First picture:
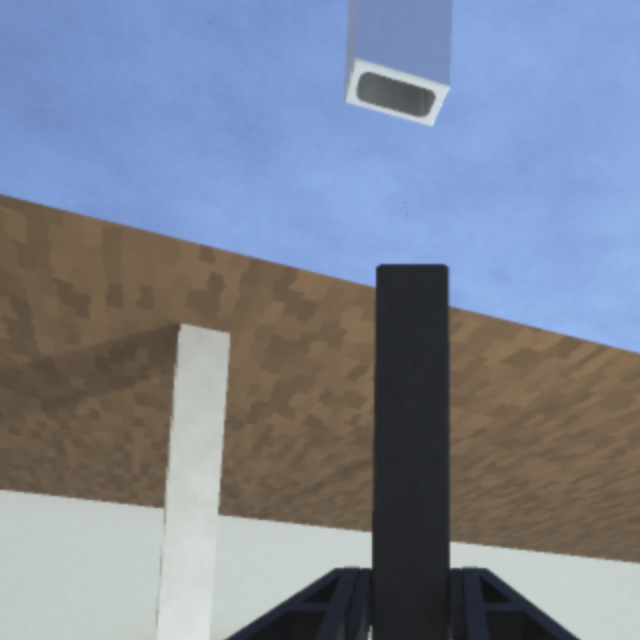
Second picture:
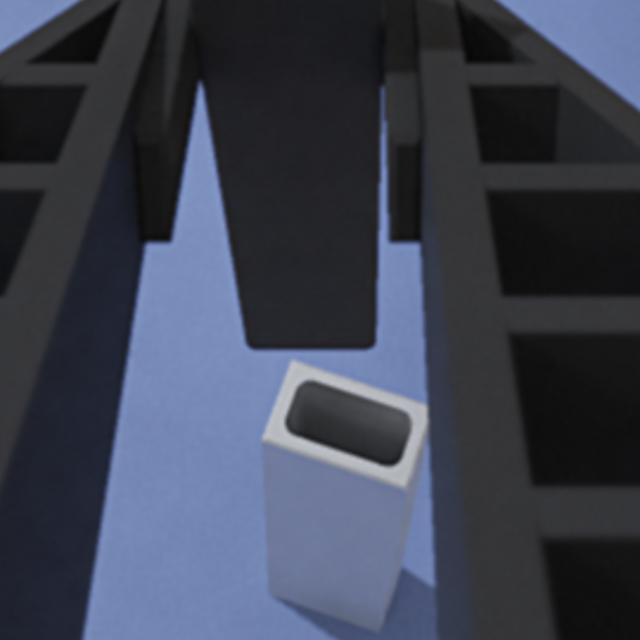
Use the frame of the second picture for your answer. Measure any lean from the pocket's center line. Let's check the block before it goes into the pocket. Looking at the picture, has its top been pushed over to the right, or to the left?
Left
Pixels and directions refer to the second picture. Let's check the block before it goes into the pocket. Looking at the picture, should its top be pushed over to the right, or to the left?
Right
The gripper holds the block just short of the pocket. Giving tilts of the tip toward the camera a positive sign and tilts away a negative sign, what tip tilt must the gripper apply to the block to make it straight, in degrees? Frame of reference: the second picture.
+2.1°
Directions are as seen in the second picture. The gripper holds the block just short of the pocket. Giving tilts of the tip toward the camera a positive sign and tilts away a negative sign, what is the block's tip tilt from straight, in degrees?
-2.1°
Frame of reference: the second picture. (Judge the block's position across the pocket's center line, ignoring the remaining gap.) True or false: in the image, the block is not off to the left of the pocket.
False
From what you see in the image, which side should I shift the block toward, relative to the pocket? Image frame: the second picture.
The right
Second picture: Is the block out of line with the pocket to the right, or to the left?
left
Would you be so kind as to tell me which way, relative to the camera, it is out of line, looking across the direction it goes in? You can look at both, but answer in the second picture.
Toward the camera
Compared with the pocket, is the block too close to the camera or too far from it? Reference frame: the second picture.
Too close
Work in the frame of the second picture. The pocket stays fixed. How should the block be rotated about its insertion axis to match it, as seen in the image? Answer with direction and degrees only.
clockwise 18.6 degrees
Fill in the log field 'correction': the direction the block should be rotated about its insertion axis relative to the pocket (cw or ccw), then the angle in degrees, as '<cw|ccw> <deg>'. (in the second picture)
cw 18.6
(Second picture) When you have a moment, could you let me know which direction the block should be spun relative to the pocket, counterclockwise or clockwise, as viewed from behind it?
Clockwise
